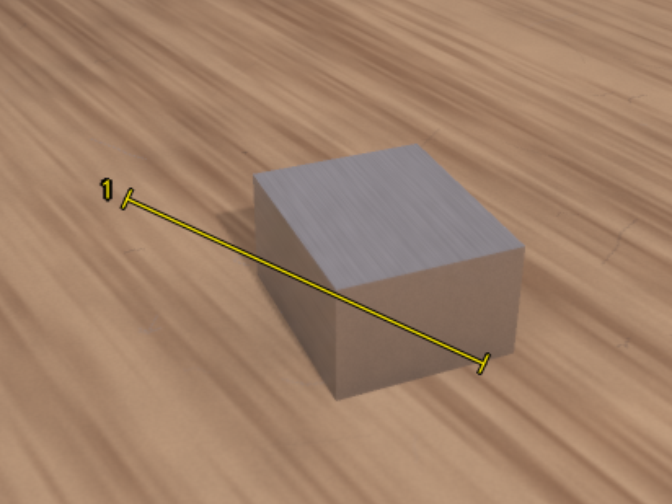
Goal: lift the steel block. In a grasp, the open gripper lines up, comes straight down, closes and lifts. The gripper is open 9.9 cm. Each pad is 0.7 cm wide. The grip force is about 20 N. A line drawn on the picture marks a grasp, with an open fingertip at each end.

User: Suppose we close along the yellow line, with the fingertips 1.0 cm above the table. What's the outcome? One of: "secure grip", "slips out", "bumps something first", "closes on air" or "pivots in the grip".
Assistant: slips out
